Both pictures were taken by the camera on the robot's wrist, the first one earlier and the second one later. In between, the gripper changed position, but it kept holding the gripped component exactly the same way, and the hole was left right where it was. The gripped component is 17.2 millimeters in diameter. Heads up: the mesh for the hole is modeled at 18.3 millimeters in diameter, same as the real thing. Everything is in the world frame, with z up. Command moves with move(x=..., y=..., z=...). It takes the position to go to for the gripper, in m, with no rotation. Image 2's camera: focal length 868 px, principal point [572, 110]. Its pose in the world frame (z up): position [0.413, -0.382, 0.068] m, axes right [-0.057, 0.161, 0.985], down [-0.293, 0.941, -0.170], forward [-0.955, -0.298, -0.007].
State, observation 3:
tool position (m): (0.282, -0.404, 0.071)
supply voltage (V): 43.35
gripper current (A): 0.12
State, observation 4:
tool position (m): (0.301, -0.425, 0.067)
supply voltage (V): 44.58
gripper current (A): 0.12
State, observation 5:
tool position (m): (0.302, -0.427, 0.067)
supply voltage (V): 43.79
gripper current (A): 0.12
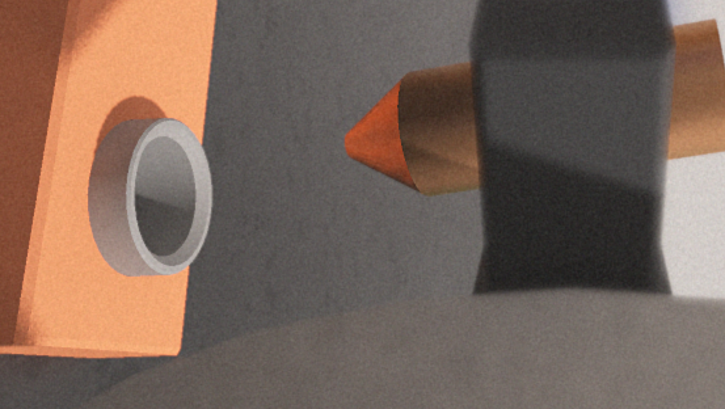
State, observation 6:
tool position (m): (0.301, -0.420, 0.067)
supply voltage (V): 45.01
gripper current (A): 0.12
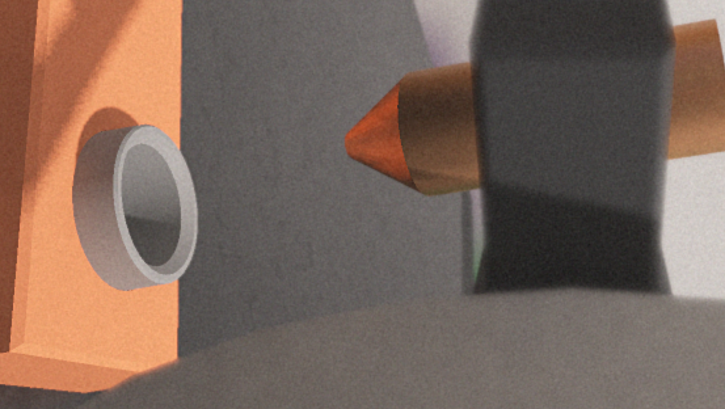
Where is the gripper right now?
(0.301, -0.420, 0.067)

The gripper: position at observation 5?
(0.302, -0.427, 0.067)

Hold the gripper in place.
move(x=0.301, y=-0.420, z=0.067)
